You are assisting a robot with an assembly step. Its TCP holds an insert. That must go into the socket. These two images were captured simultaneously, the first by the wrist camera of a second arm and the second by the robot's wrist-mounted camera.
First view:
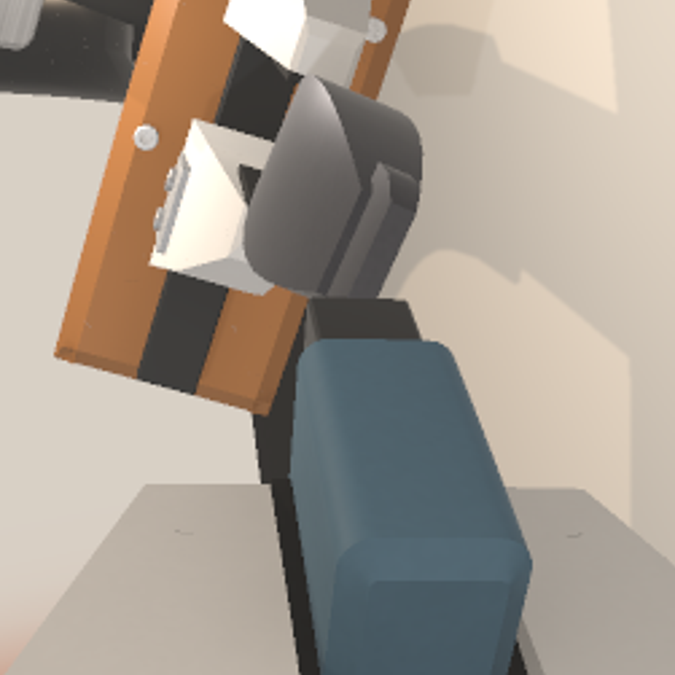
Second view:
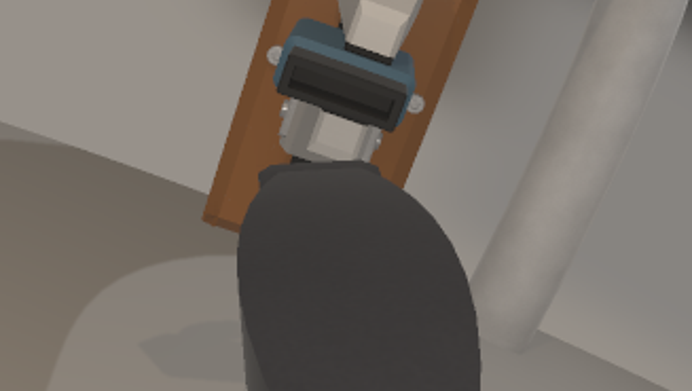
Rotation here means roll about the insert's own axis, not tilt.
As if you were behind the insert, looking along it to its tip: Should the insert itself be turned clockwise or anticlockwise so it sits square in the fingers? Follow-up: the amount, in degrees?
clockwise, 5 degrees
